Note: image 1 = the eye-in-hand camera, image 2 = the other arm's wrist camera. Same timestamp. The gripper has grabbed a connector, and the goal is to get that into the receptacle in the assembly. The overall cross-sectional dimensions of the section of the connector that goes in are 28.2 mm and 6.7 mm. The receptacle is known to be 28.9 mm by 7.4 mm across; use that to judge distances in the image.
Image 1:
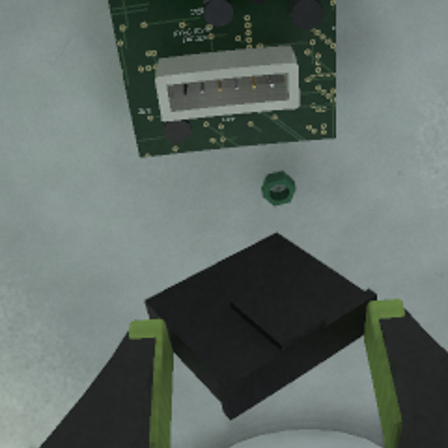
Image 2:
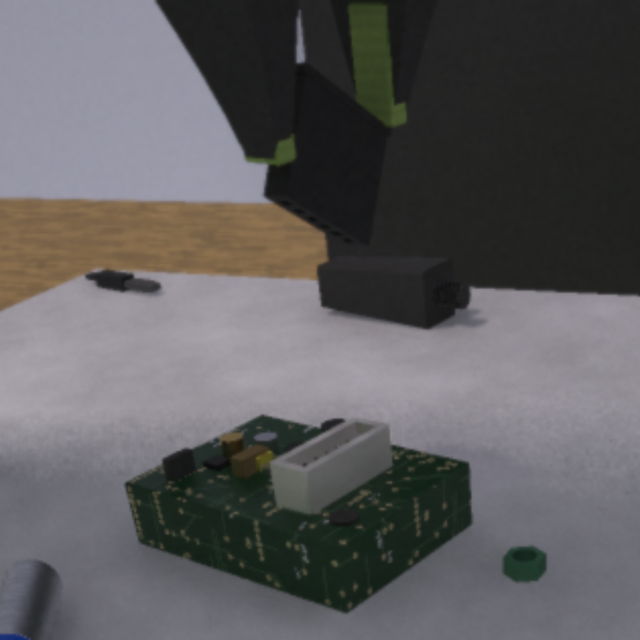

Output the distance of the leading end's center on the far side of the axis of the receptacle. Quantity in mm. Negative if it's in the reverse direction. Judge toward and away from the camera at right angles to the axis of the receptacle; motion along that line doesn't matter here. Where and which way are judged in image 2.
-10.4
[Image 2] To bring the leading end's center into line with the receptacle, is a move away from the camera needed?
Yes
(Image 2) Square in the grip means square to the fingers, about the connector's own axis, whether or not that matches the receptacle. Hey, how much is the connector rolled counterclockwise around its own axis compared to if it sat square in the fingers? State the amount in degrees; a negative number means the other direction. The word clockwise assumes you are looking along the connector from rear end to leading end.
+2
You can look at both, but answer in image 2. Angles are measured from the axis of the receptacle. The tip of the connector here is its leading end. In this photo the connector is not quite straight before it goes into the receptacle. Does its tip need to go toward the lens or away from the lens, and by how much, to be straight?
Away from the lens, 29°
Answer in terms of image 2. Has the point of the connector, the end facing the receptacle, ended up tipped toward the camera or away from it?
Toward the camera
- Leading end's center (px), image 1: (215, 278)
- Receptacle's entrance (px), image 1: (228, 92)
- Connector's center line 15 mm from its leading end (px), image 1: (265, 320)
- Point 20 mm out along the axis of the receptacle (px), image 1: (231, 133)
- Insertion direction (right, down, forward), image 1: [-0.08, -0.72, 0.69]
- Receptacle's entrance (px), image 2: (330, 443)
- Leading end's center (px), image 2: (318, 222)
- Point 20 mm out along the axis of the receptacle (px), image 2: (321, 365)
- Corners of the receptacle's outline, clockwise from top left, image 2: (282, 461), (355, 421), (377, 426), (304, 466)
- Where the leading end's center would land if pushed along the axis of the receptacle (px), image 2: (345, 457)
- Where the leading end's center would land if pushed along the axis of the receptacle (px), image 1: (210, 127)
